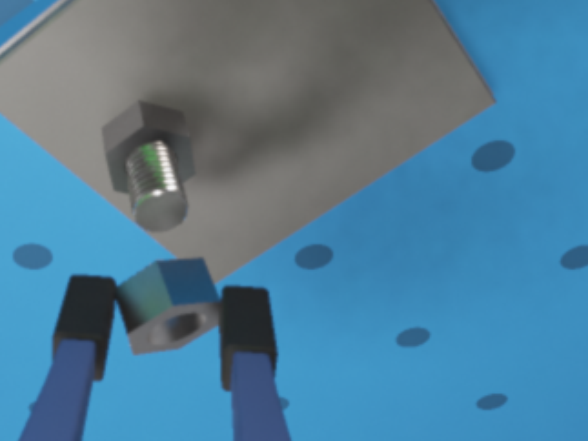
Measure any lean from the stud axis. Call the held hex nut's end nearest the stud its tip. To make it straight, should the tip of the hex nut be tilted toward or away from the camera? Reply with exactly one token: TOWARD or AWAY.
AWAY

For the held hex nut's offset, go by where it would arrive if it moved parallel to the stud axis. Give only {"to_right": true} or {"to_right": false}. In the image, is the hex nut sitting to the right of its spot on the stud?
{"to_right": false}

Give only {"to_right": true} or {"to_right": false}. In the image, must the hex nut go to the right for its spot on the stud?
{"to_right": true}

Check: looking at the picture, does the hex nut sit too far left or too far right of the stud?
Too far left

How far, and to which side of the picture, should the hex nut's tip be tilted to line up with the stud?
9° to the right

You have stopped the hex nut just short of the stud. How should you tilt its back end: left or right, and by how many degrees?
Left, 9°

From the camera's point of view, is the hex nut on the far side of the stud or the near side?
The far side

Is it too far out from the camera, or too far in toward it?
Too far out from the camera, 10.7 mm.
